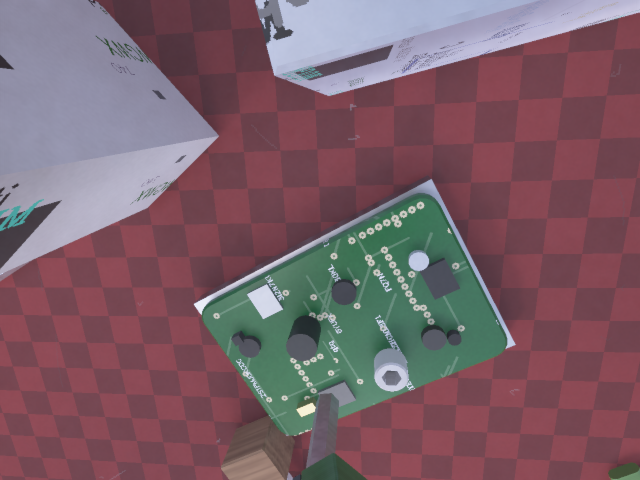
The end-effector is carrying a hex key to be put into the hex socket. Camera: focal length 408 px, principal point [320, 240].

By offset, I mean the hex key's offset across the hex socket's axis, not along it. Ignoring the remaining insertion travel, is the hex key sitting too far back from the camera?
No.
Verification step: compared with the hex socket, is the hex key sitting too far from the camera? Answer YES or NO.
NO
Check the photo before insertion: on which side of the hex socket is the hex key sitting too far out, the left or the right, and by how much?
The left, 13.1 mm
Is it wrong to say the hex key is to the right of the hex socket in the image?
Yes
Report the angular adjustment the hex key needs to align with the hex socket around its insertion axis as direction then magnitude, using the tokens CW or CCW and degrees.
CW 10
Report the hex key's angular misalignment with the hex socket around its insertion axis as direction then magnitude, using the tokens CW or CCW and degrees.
CCW 10
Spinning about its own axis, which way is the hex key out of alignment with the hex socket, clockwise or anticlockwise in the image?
It's out anticlockwise.
